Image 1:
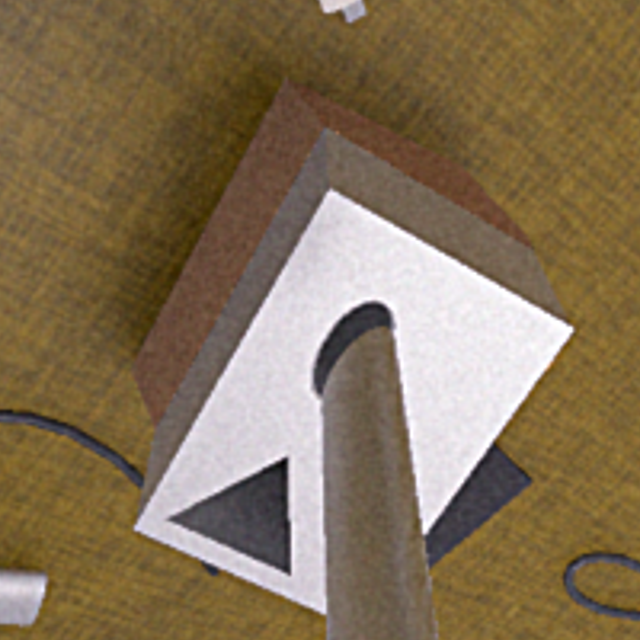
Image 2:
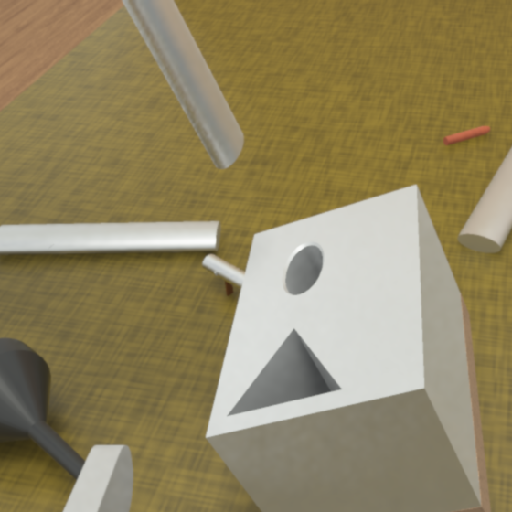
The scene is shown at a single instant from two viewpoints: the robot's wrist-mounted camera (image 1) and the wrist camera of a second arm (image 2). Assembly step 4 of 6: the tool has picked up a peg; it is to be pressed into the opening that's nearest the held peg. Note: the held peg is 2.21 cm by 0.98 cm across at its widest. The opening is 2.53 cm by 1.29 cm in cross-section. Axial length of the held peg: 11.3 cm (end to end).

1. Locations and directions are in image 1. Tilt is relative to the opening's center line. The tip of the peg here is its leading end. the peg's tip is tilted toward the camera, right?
yes
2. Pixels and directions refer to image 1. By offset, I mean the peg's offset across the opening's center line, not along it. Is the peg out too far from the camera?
No
